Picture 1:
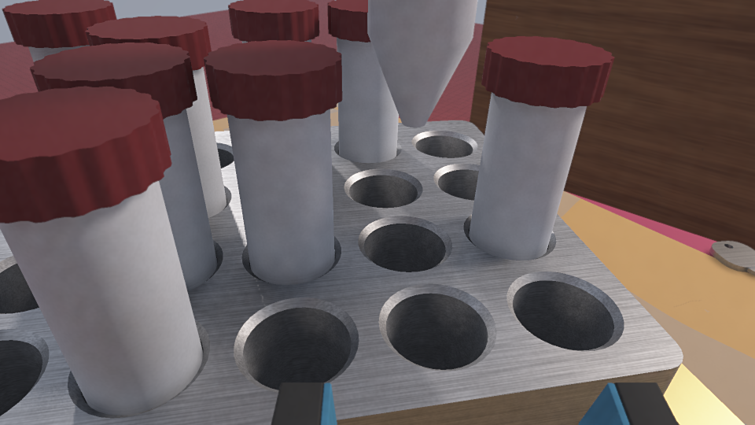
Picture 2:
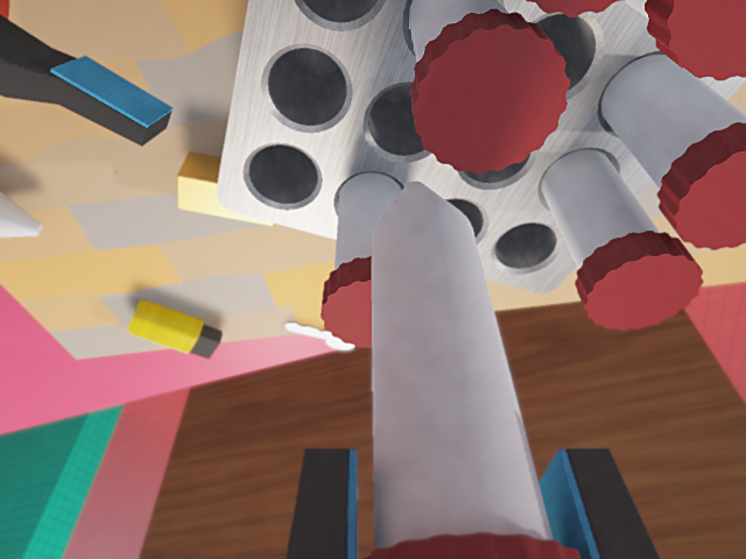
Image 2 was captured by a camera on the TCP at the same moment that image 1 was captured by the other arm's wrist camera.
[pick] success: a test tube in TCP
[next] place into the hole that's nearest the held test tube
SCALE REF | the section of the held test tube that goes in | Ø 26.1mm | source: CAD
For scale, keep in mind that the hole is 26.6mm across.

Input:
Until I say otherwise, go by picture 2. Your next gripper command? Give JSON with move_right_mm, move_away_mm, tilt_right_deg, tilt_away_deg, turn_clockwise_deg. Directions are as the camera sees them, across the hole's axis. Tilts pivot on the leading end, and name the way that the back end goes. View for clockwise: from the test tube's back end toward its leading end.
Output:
{"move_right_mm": 0.0, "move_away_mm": 0.0, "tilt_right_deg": 0, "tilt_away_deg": 0, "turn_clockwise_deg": 0}
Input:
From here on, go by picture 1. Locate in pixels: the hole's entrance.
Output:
(405, 241)
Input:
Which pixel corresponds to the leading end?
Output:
(413, 123)
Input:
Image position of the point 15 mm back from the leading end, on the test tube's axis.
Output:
(417, 68)
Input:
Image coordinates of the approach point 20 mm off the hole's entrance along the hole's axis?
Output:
(408, 187)
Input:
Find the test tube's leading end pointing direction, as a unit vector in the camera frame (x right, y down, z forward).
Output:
[-0.03, 0.84, 0.54]
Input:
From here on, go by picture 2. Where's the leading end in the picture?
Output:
(415, 190)
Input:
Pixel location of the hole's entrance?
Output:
(406, 124)
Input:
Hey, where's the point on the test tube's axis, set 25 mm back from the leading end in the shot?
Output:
(422, 246)
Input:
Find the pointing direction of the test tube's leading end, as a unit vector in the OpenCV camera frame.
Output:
[0.00, -0.69, 0.72]
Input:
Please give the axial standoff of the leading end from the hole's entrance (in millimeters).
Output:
40.6
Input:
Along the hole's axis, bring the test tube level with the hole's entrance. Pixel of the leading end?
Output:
(406, 125)
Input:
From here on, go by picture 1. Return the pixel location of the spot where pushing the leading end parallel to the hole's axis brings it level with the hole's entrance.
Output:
(405, 241)
